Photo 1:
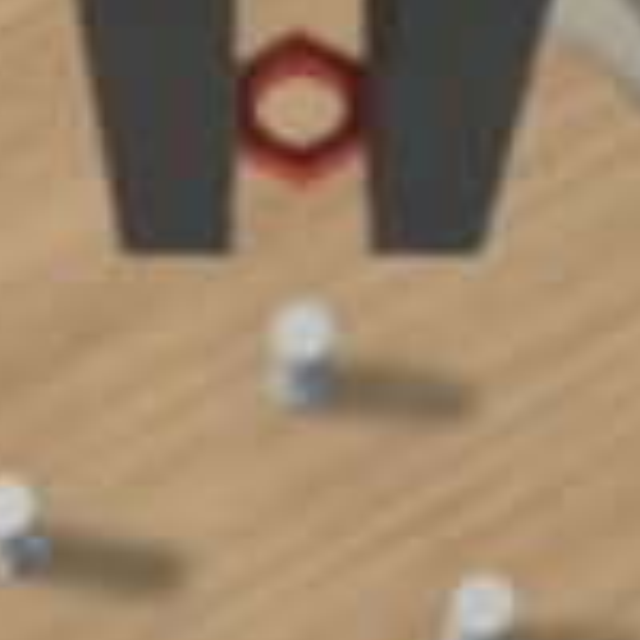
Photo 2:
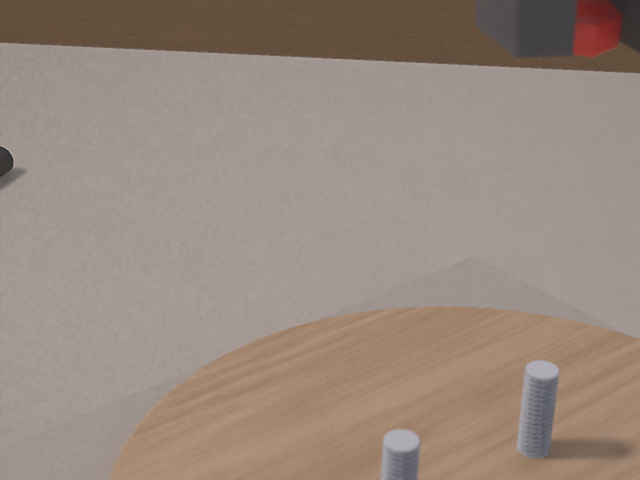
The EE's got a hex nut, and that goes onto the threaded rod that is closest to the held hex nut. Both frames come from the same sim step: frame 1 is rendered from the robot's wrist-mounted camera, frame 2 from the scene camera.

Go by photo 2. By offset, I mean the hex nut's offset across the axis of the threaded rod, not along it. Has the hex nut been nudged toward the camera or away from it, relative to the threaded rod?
Toward it
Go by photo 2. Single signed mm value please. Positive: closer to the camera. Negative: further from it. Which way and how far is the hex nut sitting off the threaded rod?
4.4
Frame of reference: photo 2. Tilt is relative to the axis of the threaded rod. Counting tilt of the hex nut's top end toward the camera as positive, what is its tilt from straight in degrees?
7°
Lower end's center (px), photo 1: (300, 119)
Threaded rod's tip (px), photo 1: (303, 330)
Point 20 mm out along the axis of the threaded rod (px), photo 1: (308, 256)
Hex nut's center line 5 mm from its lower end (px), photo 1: (299, 100)
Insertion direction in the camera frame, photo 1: [0.00, 0.35, 0.94]
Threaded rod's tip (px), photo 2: (542, 368)
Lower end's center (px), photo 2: (580, 42)
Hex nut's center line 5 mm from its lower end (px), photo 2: (584, 10)
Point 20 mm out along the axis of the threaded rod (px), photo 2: (554, 266)
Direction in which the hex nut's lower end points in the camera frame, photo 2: [-0.01, 0.83, 0.56]
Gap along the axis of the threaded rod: 59.7 mm
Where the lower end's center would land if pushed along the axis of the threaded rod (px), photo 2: (539, 382)
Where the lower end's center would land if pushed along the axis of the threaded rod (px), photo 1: (285, 370)
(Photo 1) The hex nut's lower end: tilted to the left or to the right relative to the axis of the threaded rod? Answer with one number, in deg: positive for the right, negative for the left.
+1
